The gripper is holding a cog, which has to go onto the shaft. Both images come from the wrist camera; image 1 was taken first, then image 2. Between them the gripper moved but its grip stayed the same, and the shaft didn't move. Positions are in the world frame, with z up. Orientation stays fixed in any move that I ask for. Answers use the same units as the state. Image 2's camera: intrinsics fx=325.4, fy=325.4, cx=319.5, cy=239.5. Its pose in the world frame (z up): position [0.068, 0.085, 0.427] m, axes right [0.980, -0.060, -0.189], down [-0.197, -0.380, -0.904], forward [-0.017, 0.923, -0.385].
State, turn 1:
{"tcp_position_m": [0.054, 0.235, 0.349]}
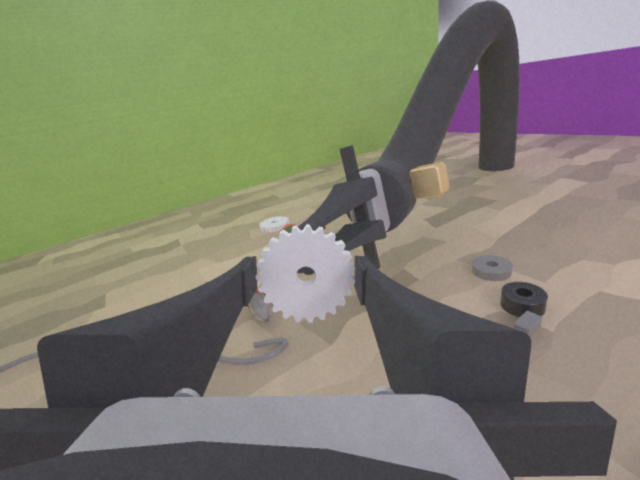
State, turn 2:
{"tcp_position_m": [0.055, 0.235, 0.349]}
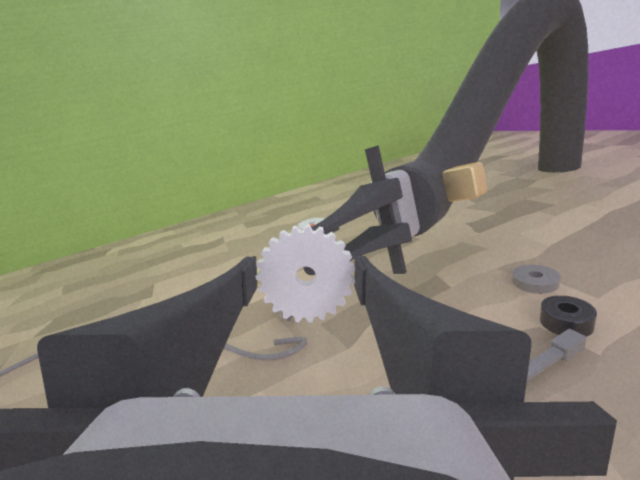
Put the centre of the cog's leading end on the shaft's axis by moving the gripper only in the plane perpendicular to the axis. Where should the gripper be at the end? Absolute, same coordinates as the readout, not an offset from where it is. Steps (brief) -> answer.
Now at [0.055, 0.235, 0.349]
Move by [0.003, 0.000, -0.001]
x: 0.055 + 0.003 = 0.058
y: 0.235 + 0.000 = 0.235
z: 0.349 - 0.001 = 0.348
Answer: [0.058, 0.235, 0.348]
